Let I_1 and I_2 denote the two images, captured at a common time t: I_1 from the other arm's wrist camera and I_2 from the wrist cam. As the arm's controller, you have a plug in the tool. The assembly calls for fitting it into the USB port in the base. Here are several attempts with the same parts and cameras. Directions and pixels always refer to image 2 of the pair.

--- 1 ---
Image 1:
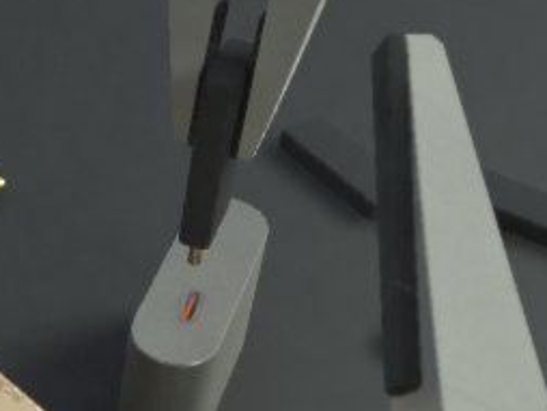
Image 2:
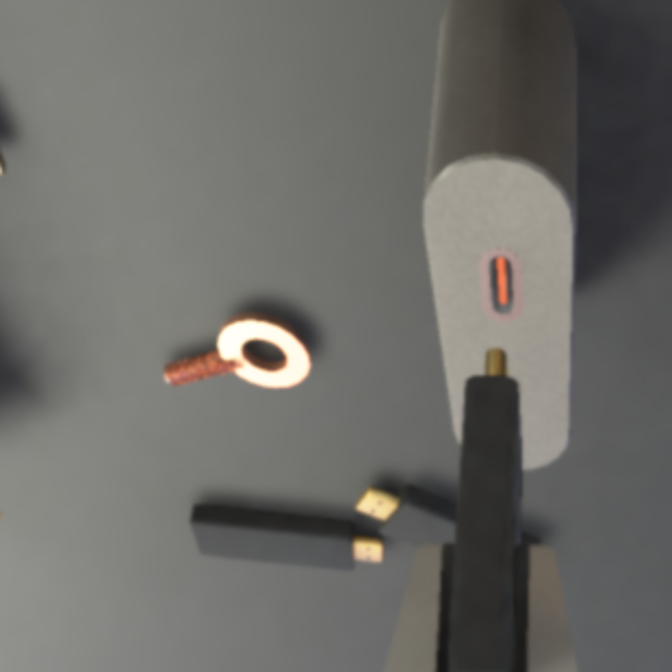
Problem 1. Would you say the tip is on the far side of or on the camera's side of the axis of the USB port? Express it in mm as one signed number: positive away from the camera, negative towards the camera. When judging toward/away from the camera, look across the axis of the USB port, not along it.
0

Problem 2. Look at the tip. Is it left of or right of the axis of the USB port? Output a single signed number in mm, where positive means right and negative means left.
0

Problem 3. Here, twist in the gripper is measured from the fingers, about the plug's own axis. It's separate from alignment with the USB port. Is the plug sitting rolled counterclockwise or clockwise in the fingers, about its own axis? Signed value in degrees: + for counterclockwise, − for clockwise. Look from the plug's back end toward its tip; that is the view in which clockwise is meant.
0.0

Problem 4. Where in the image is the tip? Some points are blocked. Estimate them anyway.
(497, 373)

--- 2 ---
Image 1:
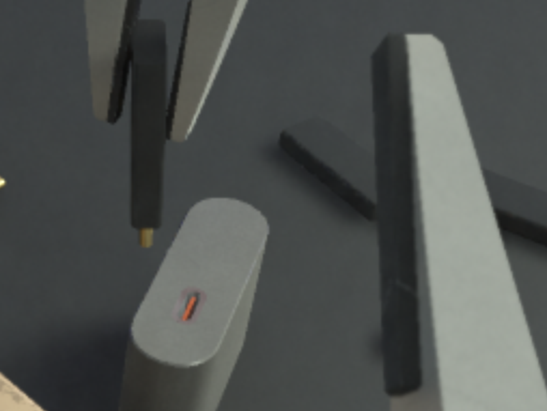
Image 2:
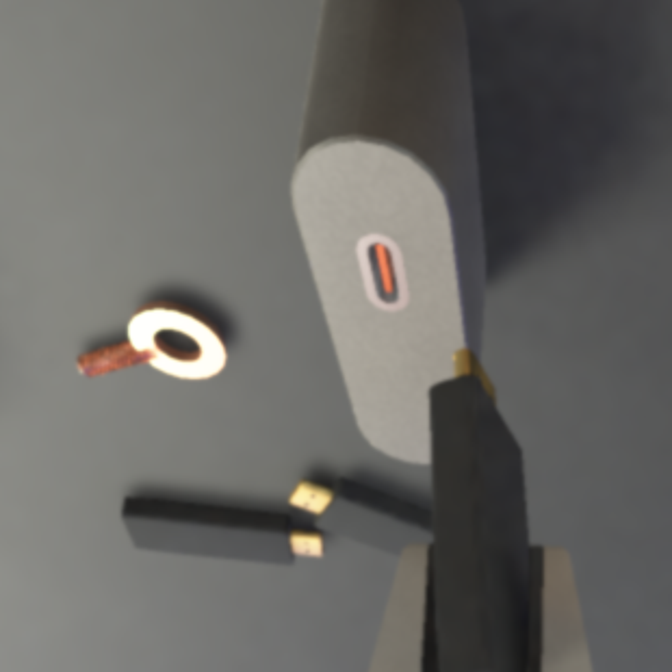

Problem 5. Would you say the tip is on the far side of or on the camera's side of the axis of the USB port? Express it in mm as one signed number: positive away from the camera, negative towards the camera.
0

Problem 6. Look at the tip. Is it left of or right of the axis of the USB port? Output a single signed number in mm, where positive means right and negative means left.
+11

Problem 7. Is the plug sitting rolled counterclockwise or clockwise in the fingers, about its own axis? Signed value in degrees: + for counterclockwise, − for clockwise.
+19.7

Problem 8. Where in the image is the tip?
(474, 372)

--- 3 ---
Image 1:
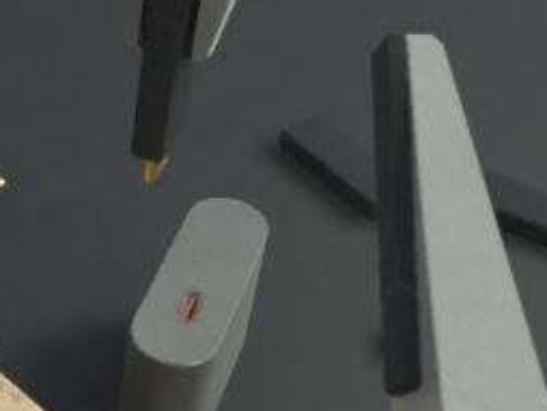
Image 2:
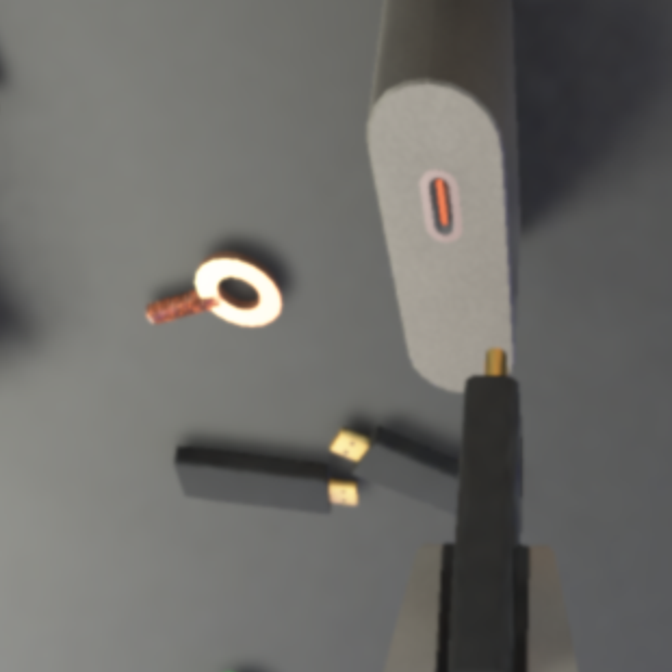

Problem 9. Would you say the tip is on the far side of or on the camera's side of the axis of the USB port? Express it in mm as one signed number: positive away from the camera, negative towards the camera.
-7

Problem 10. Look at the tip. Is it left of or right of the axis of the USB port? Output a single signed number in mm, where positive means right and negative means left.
+8

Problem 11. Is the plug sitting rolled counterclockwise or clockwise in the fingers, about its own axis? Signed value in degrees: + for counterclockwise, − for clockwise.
0.0

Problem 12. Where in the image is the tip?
(497, 373)

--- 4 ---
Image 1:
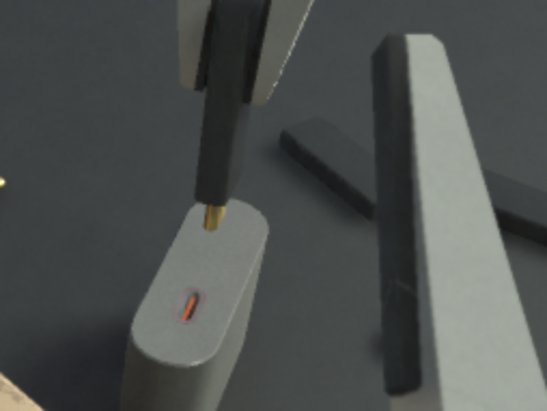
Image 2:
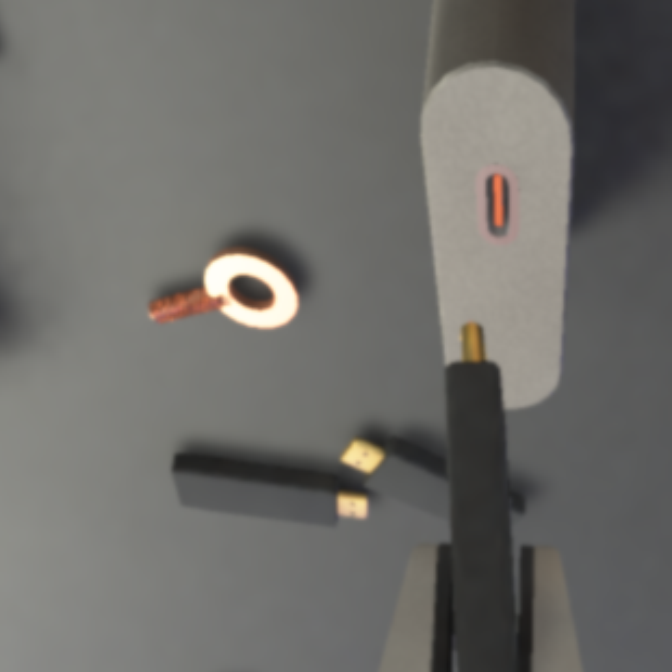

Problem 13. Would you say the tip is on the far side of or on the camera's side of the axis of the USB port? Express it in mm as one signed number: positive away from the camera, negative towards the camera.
0

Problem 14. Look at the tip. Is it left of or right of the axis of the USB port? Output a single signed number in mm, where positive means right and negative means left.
-2

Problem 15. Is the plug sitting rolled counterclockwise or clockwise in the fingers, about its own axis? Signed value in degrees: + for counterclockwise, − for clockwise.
-0.3

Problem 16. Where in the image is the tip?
(474, 344)

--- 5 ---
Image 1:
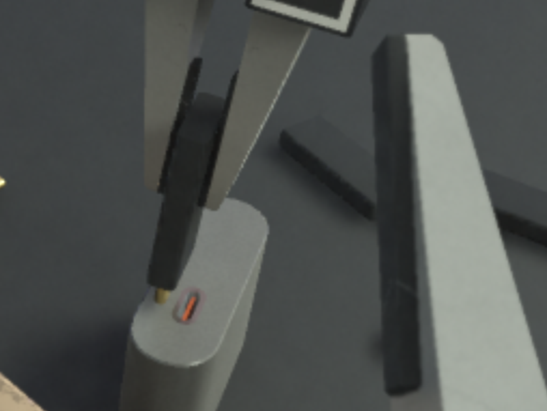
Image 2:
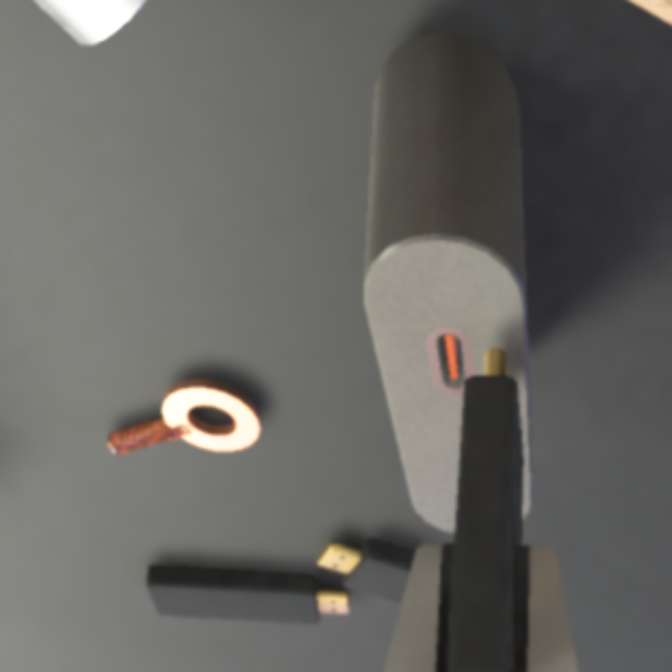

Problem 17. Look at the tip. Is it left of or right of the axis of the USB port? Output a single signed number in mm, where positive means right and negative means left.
+5

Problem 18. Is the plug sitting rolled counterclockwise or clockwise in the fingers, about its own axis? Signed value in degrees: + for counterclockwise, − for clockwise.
+1.2

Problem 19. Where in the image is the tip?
(497, 373)
